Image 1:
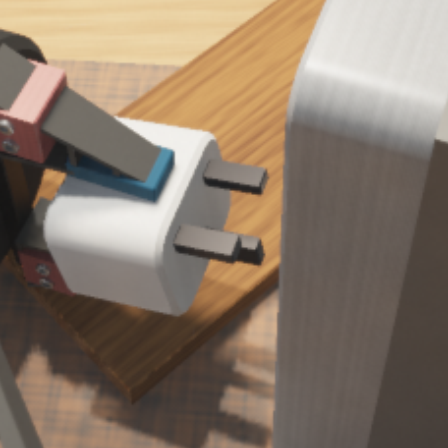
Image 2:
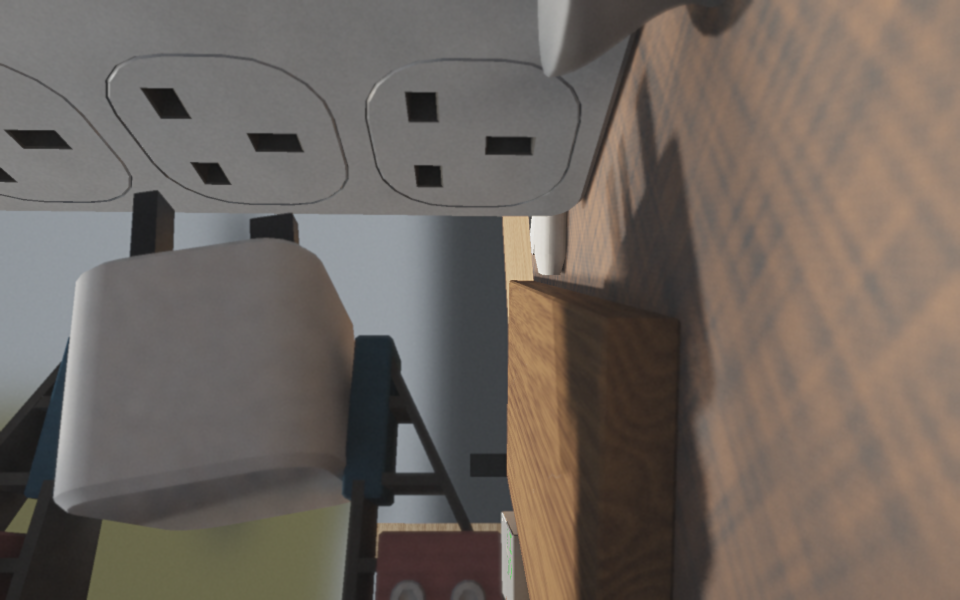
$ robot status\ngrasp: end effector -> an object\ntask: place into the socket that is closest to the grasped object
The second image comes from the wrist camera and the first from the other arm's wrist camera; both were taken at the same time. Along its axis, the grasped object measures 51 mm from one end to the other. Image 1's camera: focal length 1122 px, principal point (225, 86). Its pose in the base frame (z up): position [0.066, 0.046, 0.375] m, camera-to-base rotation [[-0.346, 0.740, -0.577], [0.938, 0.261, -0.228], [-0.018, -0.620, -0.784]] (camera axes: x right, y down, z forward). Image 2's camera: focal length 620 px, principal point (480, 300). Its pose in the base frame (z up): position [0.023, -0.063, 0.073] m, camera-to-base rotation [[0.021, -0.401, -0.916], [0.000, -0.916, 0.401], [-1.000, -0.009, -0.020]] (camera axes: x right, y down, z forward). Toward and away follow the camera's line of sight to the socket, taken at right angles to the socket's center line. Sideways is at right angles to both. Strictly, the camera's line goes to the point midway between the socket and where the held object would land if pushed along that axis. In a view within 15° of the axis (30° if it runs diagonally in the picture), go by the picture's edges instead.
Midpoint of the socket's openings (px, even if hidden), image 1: (327, 253)
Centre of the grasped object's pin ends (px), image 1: (257, 236)
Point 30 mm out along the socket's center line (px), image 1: (218, 220)
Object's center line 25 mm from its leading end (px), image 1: (171, 219)
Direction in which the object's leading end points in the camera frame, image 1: [0.93, 0.14, -0.35]
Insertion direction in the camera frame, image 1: [0.94, 0.26, -0.23]
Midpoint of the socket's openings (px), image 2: (238, 142)
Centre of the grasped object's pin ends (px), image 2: (234, 225)
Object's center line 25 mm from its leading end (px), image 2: (235, 347)
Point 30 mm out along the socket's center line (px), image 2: (212, 276)
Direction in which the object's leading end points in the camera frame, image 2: [-0.17, -0.90, 0.41]
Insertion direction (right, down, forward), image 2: [0.00, -0.92, 0.40]
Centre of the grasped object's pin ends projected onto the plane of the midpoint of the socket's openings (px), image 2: (249, 142)
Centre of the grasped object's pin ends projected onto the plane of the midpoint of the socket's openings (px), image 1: (326, 257)
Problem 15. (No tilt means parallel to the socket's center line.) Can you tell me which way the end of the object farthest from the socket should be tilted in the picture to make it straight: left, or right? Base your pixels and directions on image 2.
Left
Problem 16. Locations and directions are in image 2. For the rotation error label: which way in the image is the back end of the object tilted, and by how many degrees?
Right, 9°
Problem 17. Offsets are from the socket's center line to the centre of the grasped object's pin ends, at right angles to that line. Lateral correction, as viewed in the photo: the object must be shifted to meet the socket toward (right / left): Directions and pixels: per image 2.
Left
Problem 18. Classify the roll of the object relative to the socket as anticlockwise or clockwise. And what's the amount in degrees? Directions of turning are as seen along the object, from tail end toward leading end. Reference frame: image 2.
1° anticlockwise
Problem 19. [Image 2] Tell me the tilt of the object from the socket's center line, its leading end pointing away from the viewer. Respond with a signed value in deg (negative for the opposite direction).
5
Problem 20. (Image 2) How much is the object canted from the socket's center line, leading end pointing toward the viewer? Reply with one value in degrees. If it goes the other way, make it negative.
-5
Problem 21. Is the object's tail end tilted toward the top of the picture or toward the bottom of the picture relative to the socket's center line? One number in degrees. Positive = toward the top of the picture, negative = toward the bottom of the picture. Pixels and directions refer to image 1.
-6
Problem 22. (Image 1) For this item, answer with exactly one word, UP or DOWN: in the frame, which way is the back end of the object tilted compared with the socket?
DOWN
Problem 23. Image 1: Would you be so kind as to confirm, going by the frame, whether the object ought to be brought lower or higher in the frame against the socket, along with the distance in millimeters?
Higher, 1 mm
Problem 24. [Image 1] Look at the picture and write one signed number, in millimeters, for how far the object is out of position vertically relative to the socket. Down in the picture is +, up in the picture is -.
+1 mm
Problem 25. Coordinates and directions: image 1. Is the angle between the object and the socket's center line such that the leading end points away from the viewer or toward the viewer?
Toward
